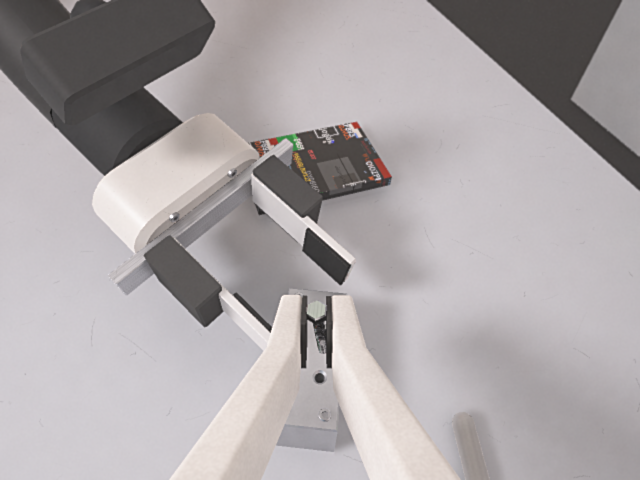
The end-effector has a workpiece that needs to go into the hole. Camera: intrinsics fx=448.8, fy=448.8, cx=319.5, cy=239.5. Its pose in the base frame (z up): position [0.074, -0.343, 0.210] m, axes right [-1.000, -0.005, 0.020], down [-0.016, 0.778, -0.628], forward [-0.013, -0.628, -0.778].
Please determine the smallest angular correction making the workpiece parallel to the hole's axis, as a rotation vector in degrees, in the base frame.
[3, -5, 0]
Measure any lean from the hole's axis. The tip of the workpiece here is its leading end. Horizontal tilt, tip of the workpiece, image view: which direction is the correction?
Left
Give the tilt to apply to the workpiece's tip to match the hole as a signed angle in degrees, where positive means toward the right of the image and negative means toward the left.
-5°
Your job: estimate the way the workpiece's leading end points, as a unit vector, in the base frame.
[-0.09, -0.05, -0.99]
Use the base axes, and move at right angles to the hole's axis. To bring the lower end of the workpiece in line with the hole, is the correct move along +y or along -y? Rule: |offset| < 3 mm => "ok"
ok
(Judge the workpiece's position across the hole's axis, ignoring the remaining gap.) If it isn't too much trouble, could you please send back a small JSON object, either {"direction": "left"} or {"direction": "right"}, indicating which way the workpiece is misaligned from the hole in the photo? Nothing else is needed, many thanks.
{"direction": "right"}
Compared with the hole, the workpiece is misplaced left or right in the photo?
Right
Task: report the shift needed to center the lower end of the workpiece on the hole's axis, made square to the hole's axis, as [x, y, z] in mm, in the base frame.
[0.8, 0.1, 0.0]
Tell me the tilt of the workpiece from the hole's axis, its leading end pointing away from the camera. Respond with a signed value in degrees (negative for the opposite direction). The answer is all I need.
3
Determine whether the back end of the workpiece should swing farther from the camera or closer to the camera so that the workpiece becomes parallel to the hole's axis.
Farther
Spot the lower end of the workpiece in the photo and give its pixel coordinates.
(323, 349)
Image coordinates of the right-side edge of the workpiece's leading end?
(328, 349)
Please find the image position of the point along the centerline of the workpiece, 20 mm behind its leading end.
(319, 326)
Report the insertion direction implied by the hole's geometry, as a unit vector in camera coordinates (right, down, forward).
[-0.02, 0.63, 0.78]
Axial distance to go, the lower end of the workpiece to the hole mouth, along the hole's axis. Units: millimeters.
26 mm
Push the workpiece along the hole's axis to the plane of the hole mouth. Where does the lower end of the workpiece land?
(321, 377)
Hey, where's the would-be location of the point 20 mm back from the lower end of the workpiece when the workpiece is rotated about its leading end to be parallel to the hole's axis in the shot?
(324, 323)
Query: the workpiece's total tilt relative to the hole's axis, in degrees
6
